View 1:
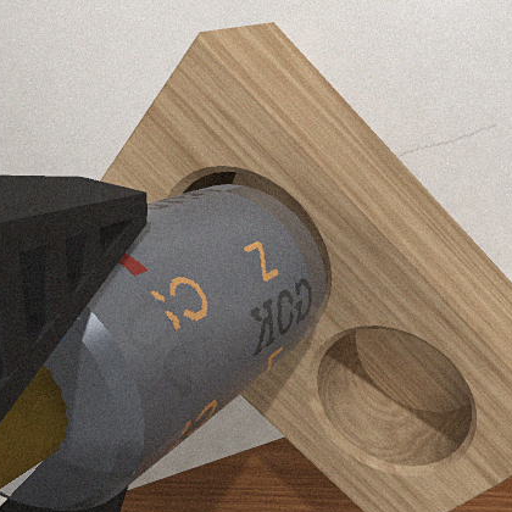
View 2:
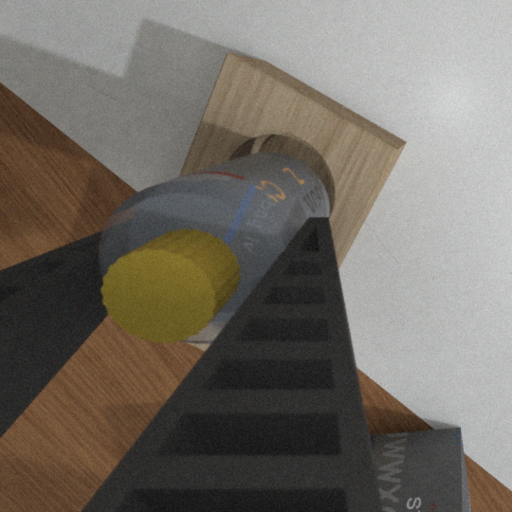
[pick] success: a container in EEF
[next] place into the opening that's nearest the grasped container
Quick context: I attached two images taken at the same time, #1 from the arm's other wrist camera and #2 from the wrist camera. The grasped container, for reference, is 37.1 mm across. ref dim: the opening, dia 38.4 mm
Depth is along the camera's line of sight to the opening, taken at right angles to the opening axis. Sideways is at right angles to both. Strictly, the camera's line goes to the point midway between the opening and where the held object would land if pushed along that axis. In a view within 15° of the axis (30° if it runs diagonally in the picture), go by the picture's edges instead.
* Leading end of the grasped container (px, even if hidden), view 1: x=248, y=271
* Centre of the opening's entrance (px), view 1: x=244, y=259
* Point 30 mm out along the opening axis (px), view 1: x=150, y=324
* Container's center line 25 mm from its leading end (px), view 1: x=170, y=311
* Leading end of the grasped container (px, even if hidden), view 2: x=275, y=205
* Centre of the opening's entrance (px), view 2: x=276, y=189
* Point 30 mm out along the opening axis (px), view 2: x=231, y=210
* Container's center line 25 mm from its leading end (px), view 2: x=249, y=225
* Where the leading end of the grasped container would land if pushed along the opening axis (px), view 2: x=282, y=201
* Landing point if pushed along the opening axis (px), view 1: x=262, y=261

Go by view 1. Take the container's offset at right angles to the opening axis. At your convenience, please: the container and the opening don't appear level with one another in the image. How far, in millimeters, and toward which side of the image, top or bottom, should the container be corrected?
Toward the top, 2.5 mm

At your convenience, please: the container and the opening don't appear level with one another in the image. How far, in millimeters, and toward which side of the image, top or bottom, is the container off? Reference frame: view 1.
Toward the bottom, 2.5 mm

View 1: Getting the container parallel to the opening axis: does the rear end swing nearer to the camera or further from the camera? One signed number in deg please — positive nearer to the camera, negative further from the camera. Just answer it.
-6

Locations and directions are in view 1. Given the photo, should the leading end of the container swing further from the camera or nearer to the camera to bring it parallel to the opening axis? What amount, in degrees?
6° nearer

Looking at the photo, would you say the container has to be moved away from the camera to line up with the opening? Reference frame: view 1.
Yes

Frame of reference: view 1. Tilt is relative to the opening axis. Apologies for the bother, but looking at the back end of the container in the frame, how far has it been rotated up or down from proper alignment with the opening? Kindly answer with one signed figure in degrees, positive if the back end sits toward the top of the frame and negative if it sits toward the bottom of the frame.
+5°

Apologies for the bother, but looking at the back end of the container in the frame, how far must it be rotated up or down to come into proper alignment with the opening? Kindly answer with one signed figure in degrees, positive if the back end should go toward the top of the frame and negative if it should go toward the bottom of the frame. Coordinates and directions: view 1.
-5°
